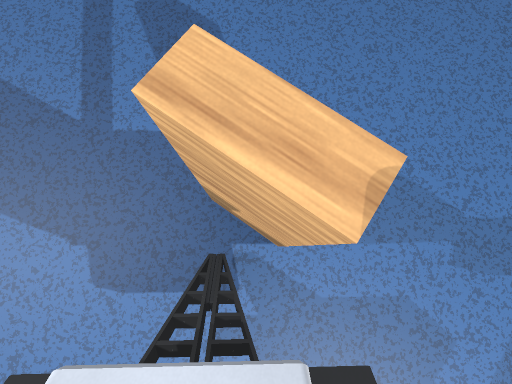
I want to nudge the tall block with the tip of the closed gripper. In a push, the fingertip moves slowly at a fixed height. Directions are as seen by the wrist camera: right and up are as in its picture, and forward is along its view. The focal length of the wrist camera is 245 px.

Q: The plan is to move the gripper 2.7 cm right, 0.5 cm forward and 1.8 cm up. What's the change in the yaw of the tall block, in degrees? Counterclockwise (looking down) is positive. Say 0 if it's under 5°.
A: 20

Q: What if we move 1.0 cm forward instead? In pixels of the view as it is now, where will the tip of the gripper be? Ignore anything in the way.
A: [220, 253]

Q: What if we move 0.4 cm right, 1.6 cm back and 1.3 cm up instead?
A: [219, 239]

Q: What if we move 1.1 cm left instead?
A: [196, 257]

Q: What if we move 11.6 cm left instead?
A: [1, 257]
